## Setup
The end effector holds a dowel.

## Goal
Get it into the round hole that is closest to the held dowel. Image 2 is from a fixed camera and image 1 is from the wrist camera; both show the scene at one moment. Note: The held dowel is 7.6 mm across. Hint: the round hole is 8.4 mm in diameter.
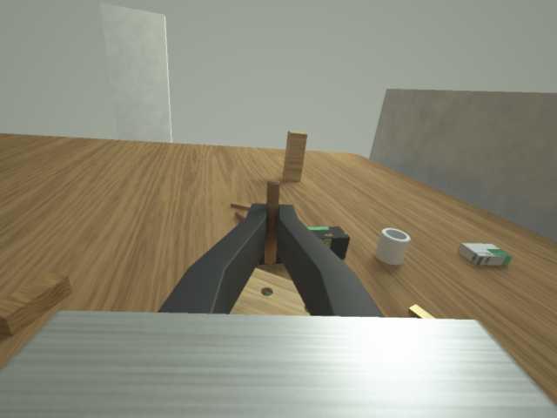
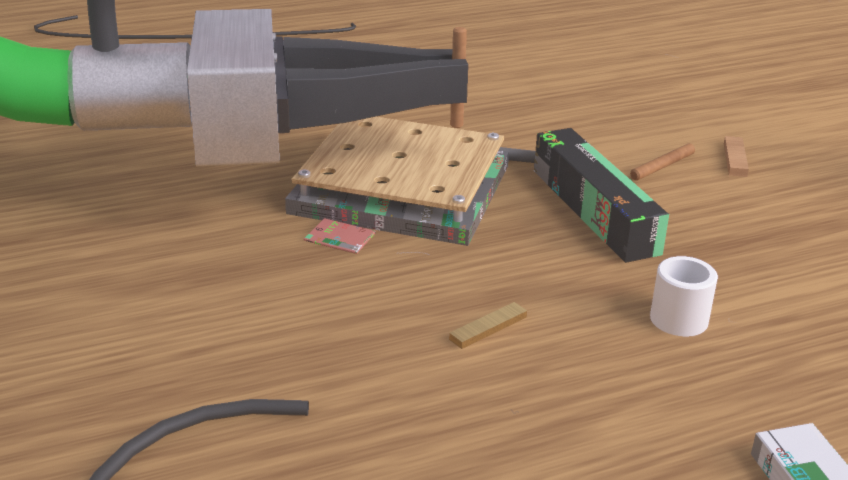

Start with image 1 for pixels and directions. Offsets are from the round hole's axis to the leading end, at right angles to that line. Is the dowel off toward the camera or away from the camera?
away from the camera

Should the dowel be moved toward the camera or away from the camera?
toward the camera

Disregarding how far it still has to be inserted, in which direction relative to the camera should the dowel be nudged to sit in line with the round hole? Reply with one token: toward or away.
toward

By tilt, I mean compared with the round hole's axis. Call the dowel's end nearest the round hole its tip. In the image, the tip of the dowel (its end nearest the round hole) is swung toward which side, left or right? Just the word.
right

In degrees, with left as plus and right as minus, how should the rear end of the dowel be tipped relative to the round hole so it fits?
-3°

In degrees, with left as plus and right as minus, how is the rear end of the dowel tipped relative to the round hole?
+3°
